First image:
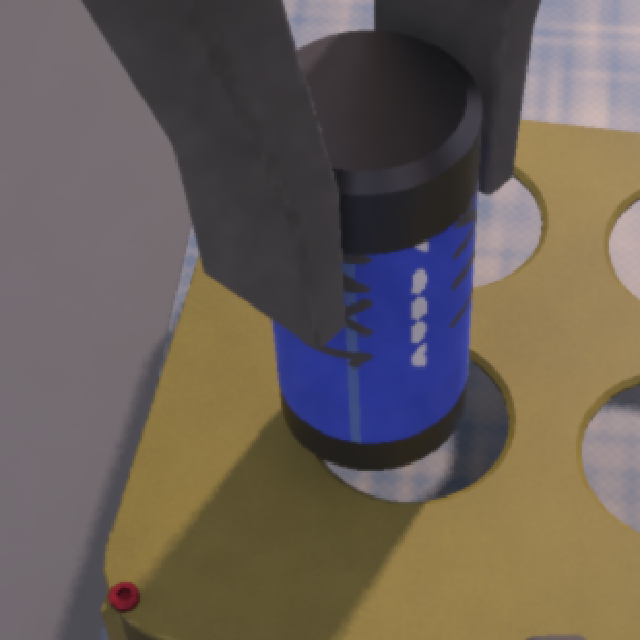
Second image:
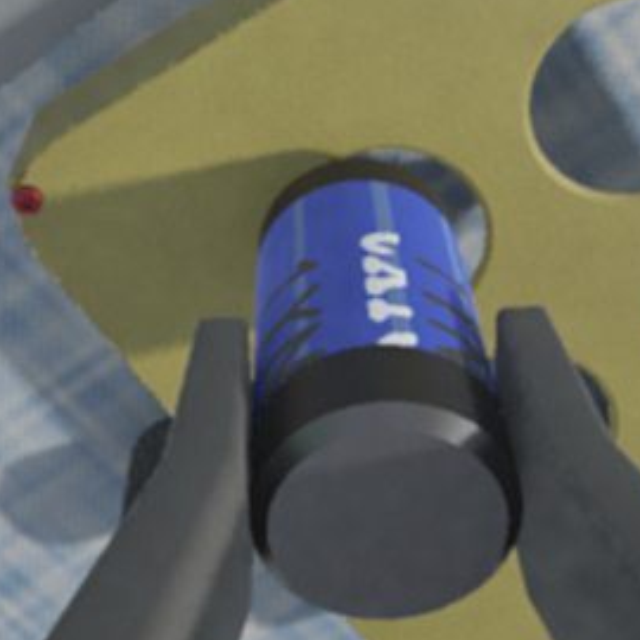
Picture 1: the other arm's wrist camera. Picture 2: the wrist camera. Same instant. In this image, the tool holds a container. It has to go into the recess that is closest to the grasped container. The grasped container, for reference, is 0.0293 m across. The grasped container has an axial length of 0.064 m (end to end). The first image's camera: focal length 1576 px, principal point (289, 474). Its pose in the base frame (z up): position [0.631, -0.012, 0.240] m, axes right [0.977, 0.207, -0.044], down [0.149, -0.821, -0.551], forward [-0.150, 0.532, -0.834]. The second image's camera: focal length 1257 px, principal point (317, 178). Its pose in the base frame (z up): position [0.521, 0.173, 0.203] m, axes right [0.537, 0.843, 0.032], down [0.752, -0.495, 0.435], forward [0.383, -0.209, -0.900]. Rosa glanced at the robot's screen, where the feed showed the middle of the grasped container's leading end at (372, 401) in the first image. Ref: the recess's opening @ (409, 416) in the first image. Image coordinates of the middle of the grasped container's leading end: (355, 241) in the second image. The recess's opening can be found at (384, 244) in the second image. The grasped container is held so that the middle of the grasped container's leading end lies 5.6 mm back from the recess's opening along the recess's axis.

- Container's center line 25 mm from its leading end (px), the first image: (370, 300)
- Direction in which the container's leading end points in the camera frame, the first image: [0.06, 0.55, 0.83]
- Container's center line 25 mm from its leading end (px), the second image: (365, 329)
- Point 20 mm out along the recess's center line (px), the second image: (395, 311)
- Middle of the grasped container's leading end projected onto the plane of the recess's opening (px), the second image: (353, 224)
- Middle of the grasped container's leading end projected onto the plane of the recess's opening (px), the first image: (372, 421)

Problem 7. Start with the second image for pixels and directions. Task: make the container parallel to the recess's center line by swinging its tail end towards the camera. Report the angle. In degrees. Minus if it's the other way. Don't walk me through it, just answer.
-1

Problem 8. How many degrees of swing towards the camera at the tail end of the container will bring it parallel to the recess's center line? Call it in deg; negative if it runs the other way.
-1

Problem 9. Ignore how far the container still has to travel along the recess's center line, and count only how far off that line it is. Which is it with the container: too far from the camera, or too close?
Too close to the camera, 4.3 mm.

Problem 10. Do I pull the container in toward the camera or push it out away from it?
Push it out away from the camera, 4.3 mm.

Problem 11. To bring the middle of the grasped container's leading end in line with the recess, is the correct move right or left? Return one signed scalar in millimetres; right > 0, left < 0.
4.3

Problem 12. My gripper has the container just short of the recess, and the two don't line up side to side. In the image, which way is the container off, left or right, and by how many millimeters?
Left, 4.3 mm
